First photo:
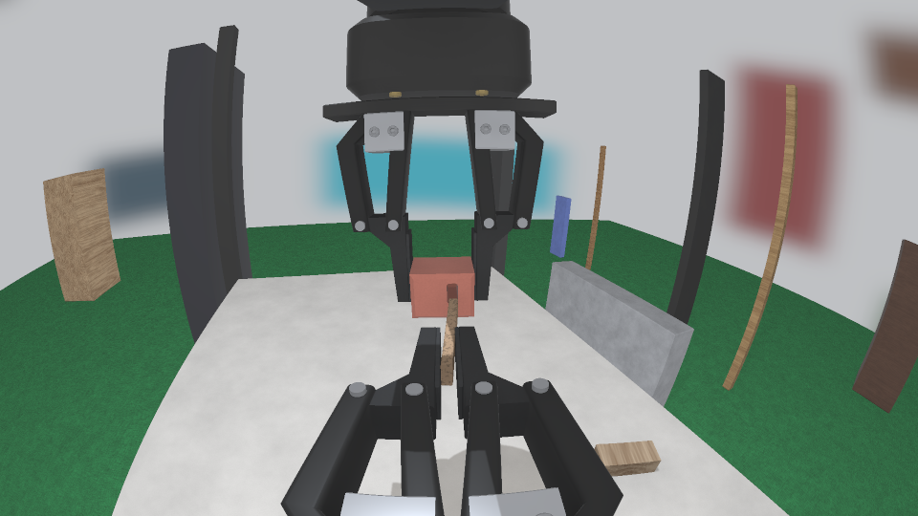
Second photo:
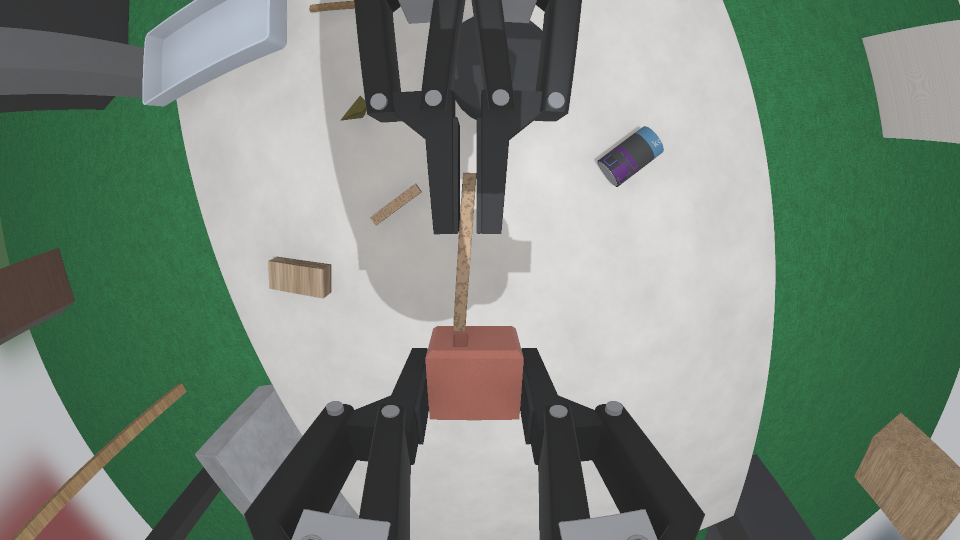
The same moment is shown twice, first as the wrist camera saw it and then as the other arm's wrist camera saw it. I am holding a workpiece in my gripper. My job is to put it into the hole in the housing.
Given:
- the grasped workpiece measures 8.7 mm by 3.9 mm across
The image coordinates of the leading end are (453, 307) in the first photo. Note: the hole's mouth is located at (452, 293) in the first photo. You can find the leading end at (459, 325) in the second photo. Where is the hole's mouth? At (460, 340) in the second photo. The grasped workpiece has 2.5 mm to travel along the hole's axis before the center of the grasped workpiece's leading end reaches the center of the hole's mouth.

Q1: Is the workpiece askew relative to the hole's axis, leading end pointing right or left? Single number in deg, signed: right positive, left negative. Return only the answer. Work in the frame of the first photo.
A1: +4

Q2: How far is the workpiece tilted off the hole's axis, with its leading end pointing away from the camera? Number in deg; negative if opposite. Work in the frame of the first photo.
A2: 0

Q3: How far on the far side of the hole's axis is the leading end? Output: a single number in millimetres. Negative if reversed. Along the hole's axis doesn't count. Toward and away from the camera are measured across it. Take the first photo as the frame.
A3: +5.7

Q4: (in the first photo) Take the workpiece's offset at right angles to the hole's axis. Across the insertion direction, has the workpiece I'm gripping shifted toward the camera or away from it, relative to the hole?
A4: It has shifted away from the camera.

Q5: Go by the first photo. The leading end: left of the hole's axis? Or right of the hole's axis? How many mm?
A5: right, 0.2 mm
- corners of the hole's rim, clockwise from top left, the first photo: (446, 283), (457, 283), (457, 303), (447, 303)
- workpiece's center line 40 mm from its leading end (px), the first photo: (448, 360)
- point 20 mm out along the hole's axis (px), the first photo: (453, 314)
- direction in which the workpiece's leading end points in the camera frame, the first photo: [0.05, -0.34, 0.94]
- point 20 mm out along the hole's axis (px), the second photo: (459, 278)
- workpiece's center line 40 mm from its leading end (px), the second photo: (468, 201)
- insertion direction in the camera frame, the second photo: [0.00, 0.97, 0.26]
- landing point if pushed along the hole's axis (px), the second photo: (459, 332)
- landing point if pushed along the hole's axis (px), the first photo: (453, 304)

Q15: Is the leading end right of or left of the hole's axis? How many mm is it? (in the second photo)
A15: left, 0.2 mm
